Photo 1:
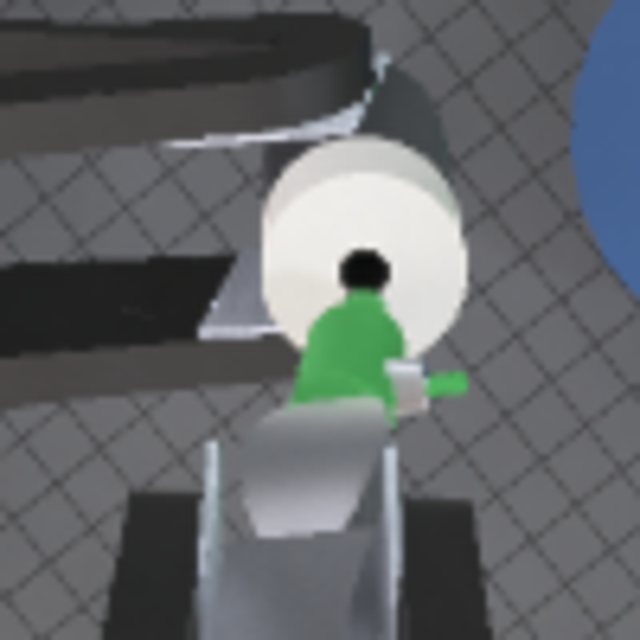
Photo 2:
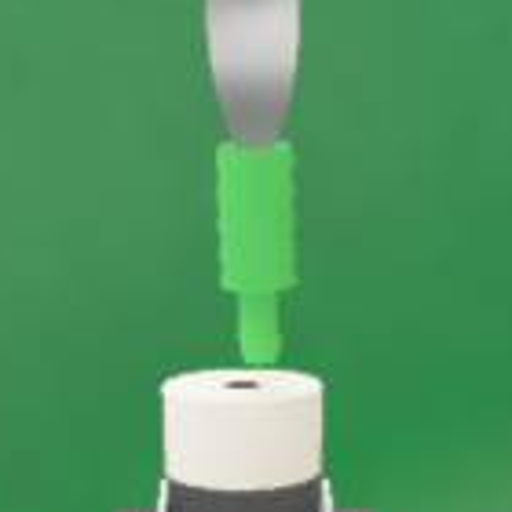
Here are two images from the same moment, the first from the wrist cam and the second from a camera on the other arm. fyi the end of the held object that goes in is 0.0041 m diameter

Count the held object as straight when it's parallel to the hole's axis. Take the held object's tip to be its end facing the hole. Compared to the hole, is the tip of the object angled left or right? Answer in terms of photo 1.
Right.
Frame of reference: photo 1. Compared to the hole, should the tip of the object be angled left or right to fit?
Left.
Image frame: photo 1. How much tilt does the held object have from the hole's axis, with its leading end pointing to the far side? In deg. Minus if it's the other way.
+1
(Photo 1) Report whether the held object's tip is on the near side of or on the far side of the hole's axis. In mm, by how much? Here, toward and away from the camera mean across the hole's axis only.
2.0 mm to the far side
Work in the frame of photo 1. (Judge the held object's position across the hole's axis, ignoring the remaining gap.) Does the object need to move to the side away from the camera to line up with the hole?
No
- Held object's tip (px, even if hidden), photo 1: (364, 308)
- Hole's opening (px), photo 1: (364, 273)
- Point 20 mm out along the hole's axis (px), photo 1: (371, 369)
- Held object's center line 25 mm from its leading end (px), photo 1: (336, 436)
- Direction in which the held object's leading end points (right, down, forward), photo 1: [0.07, -0.49, 0.87]
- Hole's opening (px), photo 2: (242, 385)
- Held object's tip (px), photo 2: (260, 359)
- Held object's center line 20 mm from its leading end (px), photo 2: (254, 169)
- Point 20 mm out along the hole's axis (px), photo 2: (239, 194)
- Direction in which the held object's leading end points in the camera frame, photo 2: [0.03, 0.90, 0.43]
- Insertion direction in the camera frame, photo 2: [0.01, 0.94, 0.33]
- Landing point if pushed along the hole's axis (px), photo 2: (260, 385)
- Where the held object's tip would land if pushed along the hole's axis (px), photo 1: (363, 296)
